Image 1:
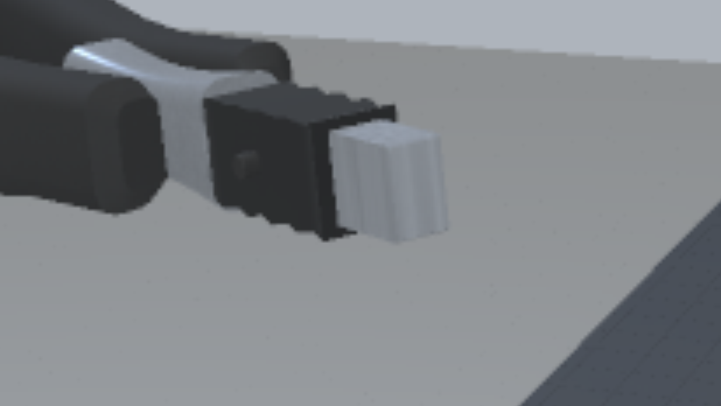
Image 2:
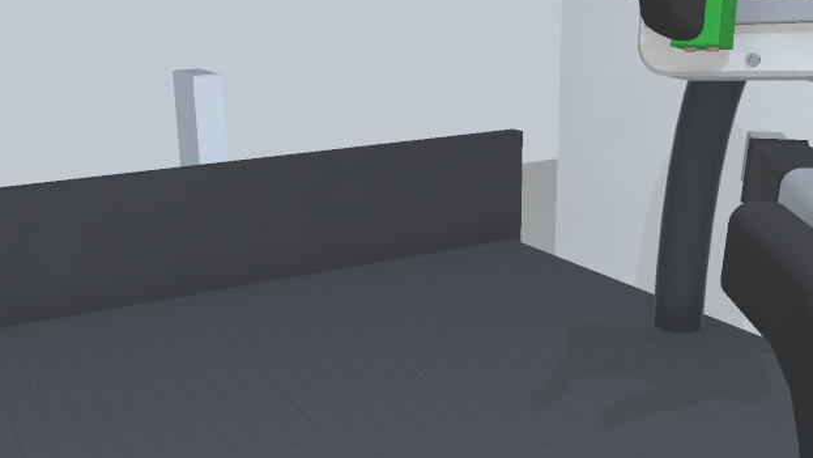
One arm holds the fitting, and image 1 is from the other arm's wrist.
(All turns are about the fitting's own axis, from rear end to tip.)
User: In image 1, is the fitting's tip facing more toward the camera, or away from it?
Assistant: toward
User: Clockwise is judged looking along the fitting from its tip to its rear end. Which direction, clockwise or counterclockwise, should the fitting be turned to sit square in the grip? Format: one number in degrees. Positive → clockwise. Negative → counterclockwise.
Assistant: 0
